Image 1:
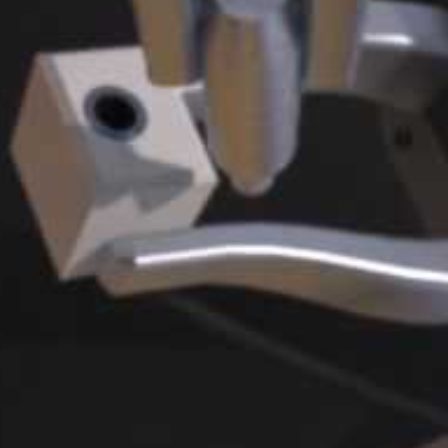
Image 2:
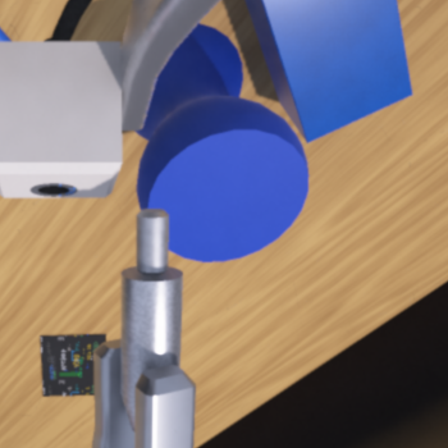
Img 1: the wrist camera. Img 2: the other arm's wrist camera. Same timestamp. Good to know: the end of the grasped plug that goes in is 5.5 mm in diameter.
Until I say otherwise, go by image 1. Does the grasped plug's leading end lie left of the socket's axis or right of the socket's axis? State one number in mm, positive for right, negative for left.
20

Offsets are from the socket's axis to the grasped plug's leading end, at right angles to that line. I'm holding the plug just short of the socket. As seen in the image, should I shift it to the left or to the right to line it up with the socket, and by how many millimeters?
To the left, 20 mm

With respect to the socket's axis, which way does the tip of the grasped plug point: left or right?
right

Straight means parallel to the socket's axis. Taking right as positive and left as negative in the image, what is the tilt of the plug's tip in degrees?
15°

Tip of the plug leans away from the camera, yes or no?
Yes

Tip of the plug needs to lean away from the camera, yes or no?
No

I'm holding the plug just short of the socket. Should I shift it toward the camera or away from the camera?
I should shift it away from the camera.
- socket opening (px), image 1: (115, 113)
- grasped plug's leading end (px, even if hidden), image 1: (251, 178)
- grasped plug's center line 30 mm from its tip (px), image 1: (251, 53)
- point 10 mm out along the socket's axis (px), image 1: (135, 65)
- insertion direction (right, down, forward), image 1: [-0.37, 0.38, 0.85]
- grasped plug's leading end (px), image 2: (152, 210)
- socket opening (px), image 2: (53, 190)
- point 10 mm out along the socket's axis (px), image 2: (53, 242)
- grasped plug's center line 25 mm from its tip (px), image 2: (150, 347)
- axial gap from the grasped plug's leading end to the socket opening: 7 mm
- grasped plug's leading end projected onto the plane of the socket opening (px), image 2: (152, 171)
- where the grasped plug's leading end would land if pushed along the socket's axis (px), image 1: (234, 205)

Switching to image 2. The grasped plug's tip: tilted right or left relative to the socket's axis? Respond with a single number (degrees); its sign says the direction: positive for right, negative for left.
0
